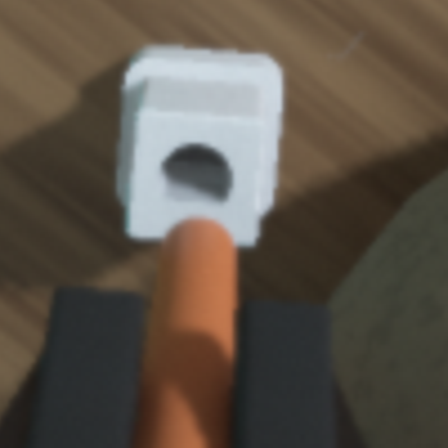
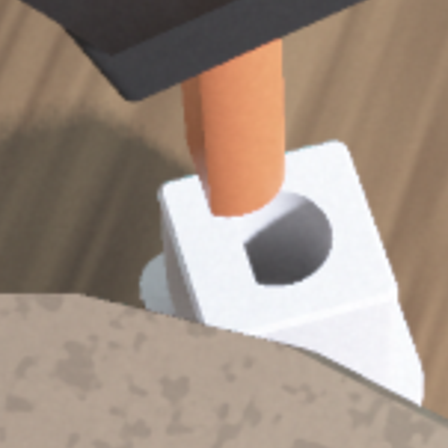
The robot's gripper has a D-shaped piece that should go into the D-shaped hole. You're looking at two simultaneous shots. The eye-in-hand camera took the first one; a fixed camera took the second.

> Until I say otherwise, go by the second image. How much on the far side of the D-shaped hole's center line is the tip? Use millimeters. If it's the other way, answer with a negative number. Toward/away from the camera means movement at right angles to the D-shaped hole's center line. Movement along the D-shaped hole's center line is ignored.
-1.6
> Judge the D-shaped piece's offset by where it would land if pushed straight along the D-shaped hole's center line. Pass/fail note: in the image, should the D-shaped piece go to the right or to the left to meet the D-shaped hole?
To the right
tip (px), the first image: (197, 253)
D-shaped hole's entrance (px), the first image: (195, 180)
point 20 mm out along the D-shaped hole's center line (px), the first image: (187, 255)
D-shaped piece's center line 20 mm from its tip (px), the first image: (189, 345)
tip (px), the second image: (229, 169)
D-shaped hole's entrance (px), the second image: (276, 237)
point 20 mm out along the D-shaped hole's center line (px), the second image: (268, 75)
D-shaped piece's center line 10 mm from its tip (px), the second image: (223, 84)
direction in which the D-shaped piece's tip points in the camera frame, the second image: [-0.07, 0.52, 0.85]
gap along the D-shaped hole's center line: 11.6 mm
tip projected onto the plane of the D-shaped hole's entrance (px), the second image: (235, 259)
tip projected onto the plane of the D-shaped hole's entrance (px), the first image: (201, 210)
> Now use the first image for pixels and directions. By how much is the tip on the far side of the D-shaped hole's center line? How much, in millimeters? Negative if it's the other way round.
+3.2
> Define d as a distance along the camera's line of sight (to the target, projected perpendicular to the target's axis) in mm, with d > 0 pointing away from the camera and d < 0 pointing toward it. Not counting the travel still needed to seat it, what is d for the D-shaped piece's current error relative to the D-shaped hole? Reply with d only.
3.2
